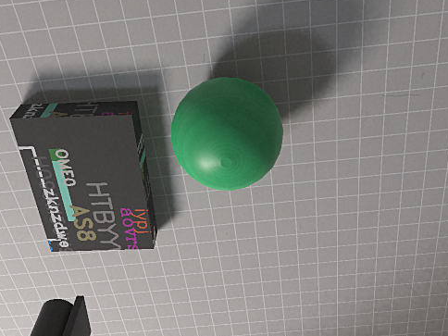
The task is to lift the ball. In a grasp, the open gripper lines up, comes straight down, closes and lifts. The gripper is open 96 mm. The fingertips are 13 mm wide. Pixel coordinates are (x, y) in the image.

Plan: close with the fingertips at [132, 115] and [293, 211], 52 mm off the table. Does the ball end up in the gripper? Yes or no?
No
